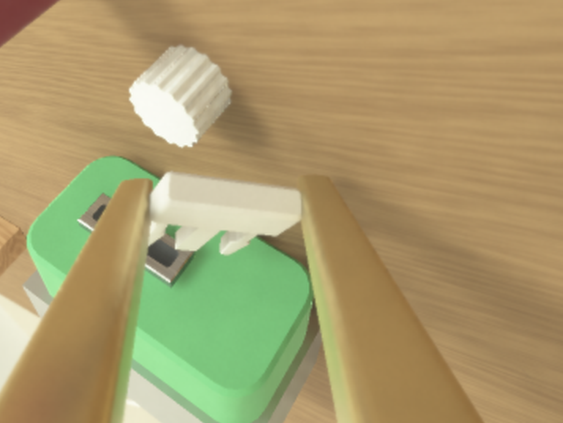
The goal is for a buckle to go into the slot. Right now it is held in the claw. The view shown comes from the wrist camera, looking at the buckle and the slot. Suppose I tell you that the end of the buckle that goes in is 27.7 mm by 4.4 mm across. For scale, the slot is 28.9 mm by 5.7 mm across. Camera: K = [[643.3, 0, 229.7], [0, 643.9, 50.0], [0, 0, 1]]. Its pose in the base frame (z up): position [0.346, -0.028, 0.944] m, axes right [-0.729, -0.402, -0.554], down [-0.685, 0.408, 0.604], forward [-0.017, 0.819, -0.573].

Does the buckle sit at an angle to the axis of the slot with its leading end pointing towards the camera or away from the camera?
away
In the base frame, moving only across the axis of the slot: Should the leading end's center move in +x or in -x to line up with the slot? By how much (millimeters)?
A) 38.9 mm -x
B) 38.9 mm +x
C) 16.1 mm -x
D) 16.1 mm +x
D
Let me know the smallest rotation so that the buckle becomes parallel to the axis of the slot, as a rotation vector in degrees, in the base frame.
[0, 0, 23]
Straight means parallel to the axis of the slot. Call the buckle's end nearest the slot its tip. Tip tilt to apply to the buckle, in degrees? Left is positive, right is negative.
-16°
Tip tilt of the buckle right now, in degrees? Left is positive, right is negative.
+16°
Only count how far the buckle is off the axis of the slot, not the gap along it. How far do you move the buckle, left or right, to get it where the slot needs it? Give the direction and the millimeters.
13.2 mm left
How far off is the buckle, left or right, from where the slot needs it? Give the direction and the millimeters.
13.2 mm right
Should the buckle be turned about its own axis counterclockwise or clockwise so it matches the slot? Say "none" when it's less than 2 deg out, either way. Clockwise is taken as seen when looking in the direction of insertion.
clockwise
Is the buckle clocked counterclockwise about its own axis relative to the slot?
yes
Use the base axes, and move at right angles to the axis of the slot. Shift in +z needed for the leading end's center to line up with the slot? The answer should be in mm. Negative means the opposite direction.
0.9
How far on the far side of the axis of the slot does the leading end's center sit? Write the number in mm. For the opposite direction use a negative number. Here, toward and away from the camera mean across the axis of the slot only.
-13.1
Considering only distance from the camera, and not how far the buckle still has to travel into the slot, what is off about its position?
It is too close to the camera
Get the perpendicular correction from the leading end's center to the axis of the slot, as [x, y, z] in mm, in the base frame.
[16.1, 9.1, 0.9]
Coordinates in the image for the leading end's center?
(185, 242)
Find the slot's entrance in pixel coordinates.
(134, 234)
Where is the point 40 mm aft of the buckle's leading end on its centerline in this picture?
(236, 195)
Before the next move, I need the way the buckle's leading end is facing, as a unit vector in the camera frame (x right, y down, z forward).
[-0.33, 0.49, 0.81]
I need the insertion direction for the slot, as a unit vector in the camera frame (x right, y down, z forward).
[0.01, 0.69, 0.72]
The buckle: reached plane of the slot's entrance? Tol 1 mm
no
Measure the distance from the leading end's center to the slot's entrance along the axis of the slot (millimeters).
13.9 mm
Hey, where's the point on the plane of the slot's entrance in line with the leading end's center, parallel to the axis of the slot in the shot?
(188, 266)
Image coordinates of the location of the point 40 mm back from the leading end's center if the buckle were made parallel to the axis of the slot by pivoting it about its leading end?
(174, 154)
